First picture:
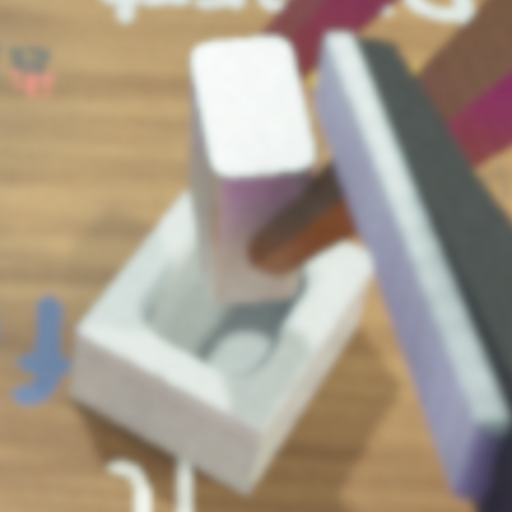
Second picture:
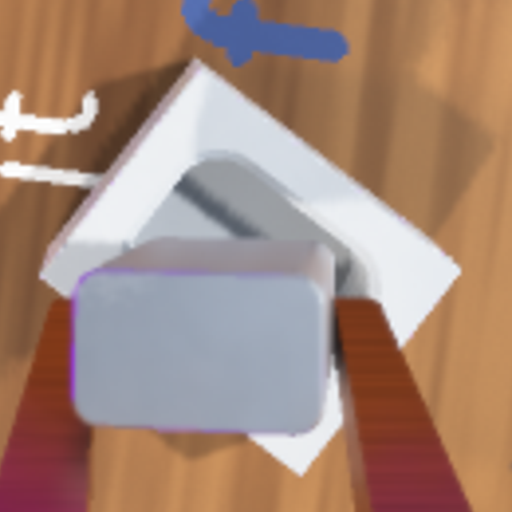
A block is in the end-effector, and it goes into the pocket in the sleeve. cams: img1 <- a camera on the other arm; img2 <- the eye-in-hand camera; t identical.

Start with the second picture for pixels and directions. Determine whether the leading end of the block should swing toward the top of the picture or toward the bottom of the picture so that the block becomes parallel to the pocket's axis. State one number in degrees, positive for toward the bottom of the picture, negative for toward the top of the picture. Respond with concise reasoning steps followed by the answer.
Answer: Leading end at (235, 300)
30 mm back along its center line: (208, 335)
If it were straight, that would be at (254, 370)
The difference has a component of 33.4 px toward the top of the picture
At about 9.37 px/mm, that's 33.4 / 9.37 = 3.6 mm
Its tail end leans asin(3.6 / 30) = 7° that way, so its leading end points toward the bottom of the picture
Answer: -7
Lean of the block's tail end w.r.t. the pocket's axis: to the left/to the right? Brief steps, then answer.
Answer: Leading end at (235, 300)
30 mm back along its center line: (208, 335)
If it were straight, that would be at (254, 370)
The difference has a component of 44.9 px to the left
At about 9.45 px/mm, that's 44.9 / 9.45 = 4.8 mm
Its tail end leans asin(4.8 / 30) = 9° that way, so its leading end points to the right
Answer: left
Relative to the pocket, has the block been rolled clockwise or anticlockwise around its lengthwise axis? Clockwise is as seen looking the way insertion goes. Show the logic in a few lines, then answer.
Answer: Across its leading end, its midline runs from (141, 297) to (331, 303)
Matched to the pocket, that would run from (161, 239) to (311, 362)
So it's rolled about 38° anticlockwise
Answer: anticlockwise
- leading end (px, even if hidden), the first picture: (241, 239)
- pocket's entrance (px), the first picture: (229, 292)
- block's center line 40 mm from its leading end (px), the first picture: (251, 107)
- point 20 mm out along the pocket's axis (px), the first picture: (244, 221)
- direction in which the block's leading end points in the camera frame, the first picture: [0.14, 0.58, 0.80]
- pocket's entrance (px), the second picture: (250, 273)
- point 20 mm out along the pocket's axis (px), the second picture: (262, 309)
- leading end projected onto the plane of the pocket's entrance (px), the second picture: (226, 267)
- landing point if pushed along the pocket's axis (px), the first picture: (227, 307)
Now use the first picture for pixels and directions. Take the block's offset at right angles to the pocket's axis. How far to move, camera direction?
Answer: 3.5 mm away from the camera.
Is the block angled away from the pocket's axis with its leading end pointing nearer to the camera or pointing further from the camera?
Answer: further
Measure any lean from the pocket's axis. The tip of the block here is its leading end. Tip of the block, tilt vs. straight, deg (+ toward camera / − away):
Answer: -11°
